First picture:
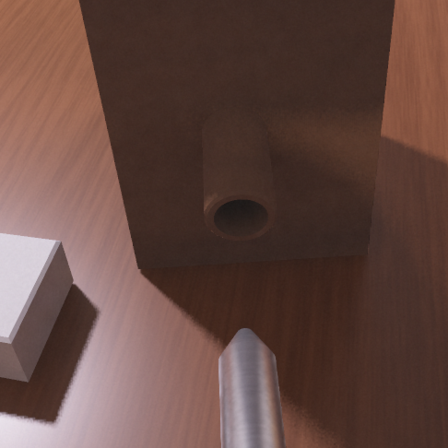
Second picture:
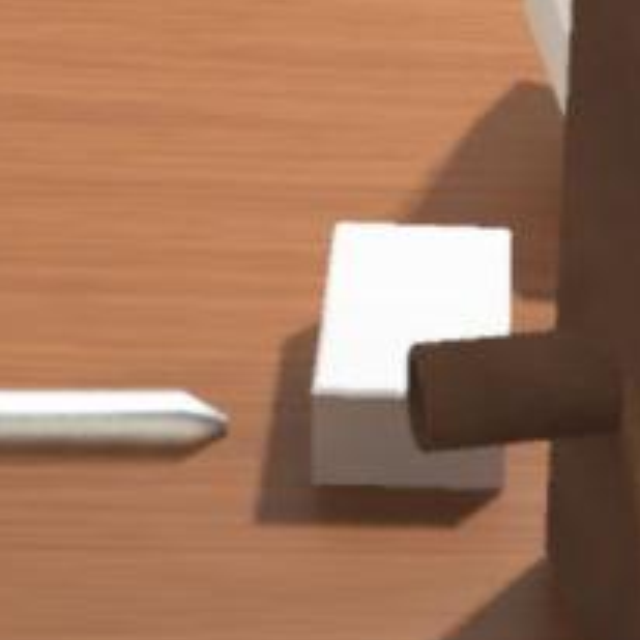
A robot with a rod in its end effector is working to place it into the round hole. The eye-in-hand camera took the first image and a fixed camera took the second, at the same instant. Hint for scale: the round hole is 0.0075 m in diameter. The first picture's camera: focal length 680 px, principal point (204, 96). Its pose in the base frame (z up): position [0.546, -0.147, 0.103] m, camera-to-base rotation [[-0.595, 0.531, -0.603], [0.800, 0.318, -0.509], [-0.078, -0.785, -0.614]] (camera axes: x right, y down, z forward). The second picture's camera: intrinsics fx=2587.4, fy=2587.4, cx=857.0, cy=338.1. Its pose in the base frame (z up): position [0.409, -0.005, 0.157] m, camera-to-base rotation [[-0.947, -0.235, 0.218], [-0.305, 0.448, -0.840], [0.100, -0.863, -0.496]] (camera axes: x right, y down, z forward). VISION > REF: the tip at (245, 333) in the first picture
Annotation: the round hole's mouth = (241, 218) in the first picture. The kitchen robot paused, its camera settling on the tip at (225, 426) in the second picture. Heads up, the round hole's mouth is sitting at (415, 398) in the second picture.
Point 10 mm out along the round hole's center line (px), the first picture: (245, 279)
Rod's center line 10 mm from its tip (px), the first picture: (250, 411)
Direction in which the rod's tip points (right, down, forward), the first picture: [-0.01, -0.52, 0.85]
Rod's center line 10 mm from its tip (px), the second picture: (107, 427)
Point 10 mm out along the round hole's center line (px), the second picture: (302, 408)
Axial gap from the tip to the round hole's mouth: 16.7 mm
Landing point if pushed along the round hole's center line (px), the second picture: (413, 408)
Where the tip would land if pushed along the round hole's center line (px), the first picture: (237, 225)

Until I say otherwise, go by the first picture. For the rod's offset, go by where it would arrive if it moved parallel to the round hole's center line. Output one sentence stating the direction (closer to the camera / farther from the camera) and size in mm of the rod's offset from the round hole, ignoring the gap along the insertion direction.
The rod is 1.5 mm farther from the camera.

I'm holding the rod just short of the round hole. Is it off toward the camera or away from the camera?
It's off away from the camera.

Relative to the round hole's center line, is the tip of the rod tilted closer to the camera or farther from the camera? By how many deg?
7 degrees farther

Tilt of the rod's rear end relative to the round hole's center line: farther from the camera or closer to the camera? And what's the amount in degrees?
7 degrees closer

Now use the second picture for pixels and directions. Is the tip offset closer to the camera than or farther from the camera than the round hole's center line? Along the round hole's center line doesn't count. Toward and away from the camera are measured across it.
Farther

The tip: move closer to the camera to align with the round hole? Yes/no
Yes
